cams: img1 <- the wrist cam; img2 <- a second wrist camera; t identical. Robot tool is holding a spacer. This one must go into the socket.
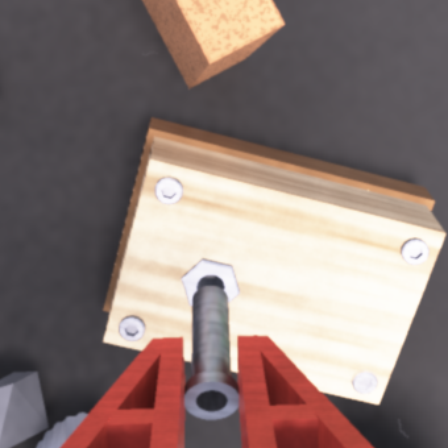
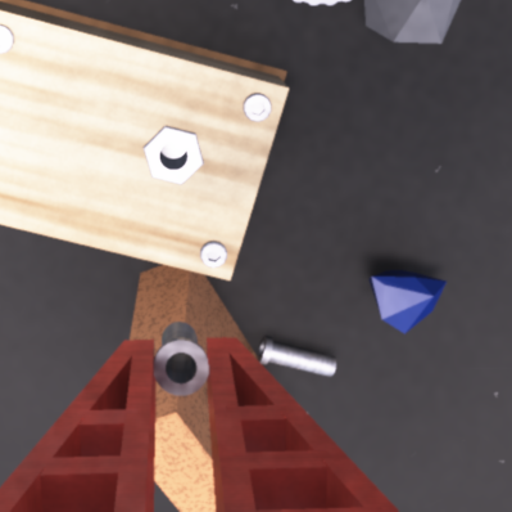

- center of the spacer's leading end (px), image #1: [210, 299]
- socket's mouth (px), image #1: [210, 287]
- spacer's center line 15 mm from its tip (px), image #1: [211, 367]
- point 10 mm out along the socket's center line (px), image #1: [211, 308]
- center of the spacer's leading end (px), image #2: [179, 339]
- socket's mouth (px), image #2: [173, 156]
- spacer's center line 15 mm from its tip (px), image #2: [180, 358]
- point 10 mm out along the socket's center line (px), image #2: [173, 168]
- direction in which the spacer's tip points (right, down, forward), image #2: [-0.01, -0.03, 1.00]
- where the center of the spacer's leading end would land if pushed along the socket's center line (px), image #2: [176, 246]
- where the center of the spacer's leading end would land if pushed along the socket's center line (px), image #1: [207, 200]
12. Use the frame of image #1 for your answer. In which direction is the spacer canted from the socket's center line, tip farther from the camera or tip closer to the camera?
closer
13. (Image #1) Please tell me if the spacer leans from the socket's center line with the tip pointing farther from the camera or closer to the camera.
closer
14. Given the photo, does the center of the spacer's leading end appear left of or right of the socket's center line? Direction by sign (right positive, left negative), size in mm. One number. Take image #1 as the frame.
-0.1
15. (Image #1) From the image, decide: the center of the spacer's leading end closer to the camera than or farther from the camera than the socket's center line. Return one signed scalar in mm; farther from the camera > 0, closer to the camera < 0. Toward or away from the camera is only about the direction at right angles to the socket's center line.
-20.7
